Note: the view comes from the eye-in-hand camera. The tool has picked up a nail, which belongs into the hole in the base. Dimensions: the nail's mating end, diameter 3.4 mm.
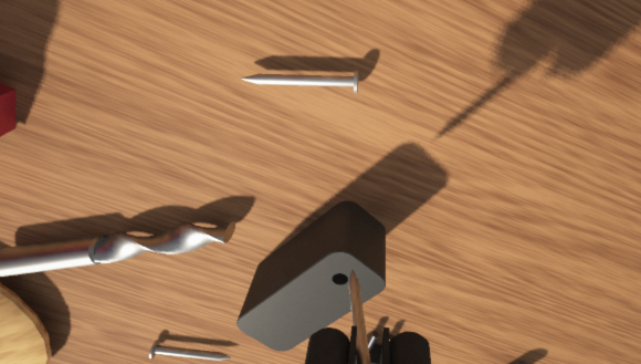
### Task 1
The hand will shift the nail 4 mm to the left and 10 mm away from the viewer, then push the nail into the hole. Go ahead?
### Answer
Not yet. Tilt the nail's tail end 10 degrees to the left and 4 degrees away from the viewer, pivoting on its tip. Then make that move, and slide it straight in.
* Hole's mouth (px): (340, 279)
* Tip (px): (352, 270)
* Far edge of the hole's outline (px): (339, 284)
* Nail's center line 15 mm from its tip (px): (357, 311)
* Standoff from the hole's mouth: 4 mm
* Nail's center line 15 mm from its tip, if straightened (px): (347, 314)
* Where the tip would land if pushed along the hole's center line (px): (353, 259)
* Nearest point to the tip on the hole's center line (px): (338, 289)
